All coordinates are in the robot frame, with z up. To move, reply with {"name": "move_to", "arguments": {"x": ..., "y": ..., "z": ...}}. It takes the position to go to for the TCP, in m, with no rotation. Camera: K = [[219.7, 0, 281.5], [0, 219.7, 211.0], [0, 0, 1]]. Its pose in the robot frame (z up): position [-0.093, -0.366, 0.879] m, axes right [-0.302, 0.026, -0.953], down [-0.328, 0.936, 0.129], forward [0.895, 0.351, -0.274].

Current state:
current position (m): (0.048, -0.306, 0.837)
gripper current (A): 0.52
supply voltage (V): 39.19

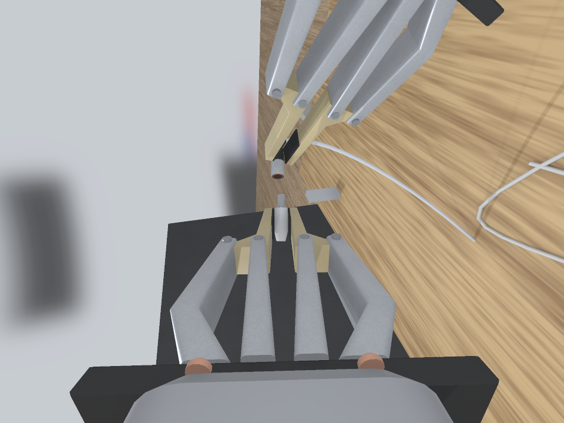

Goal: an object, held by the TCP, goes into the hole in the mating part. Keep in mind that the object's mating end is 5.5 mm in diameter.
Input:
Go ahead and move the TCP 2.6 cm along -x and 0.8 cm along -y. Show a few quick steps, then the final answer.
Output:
Now at (0.048, -0.306, 0.837)
Move by (-0.026, -0.008, 0.000)
x: 0.048 - 0.026 = 0.022
y: -0.306 - 0.008 = -0.314
z: 0.837 + 0.000 = 0.837
Final answer: {"name": "move_to", "arguments": {"x": 0.022, "y": -0.314, "z": 0.837}}
